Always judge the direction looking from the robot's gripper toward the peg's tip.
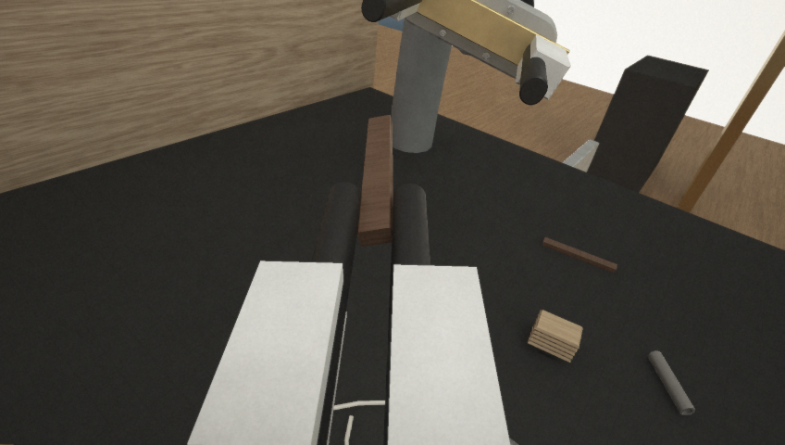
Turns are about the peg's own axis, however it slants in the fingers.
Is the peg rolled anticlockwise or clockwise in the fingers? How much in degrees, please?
anticlockwise, 12°

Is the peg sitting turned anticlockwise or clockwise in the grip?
anticlockwise
